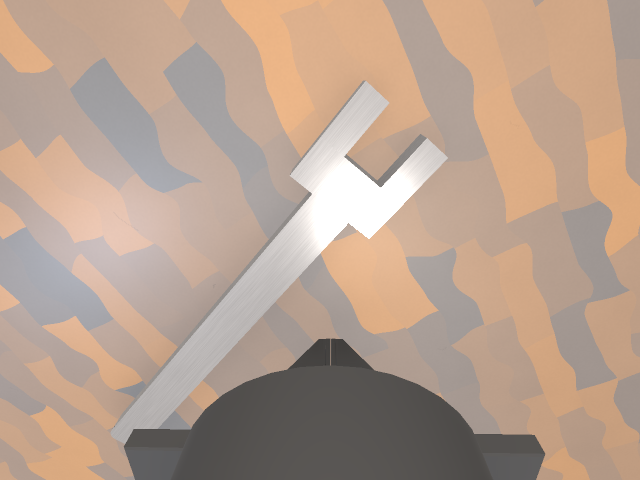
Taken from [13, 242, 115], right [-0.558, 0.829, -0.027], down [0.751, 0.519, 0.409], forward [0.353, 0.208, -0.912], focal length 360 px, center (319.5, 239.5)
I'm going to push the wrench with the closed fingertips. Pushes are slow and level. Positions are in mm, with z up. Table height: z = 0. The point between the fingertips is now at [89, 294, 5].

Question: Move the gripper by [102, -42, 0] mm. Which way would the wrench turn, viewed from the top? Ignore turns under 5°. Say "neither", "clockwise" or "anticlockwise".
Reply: neither
